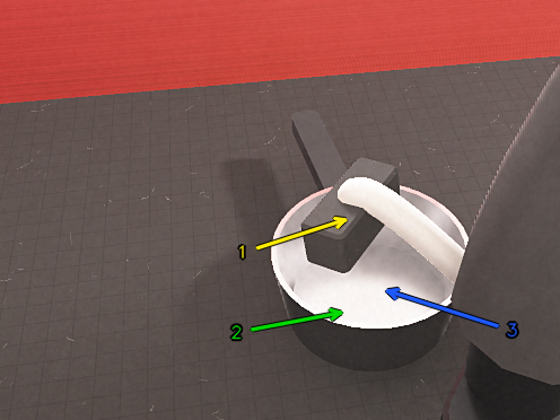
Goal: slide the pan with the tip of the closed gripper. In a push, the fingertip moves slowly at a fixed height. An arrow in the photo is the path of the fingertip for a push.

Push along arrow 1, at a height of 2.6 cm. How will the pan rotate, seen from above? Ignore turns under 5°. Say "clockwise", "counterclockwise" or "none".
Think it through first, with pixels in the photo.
The push goes from (257, 247) to (344, 219).
In the photo, it goes mostly right.
The center of mass is at (366, 276). Projected to the push's height, it's at (366, 271).
The push's line passes above the center of mass.
Pushing right, above the center of mass, turns it clockwise.
Answer: clockwise
